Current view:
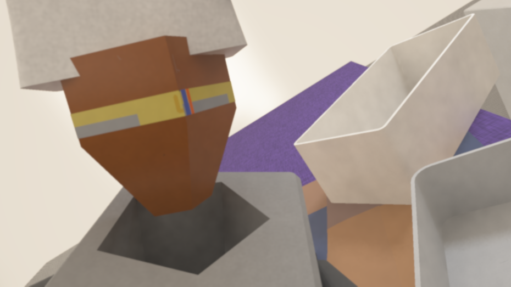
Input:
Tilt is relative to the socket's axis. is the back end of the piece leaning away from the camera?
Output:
yes
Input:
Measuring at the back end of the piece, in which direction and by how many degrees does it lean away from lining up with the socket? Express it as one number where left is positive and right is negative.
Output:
+9°
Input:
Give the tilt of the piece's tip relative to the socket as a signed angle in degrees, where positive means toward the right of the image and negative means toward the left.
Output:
+9°
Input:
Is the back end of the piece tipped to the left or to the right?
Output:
left
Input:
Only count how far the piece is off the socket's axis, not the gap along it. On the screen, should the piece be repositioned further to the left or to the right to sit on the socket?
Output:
It should be repositioned further to the right.
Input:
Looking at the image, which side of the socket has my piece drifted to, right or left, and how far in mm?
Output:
Left, 0.7 mm
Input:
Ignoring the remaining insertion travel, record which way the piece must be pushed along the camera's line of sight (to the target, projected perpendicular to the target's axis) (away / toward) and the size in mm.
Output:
Toward, 3.0 mm
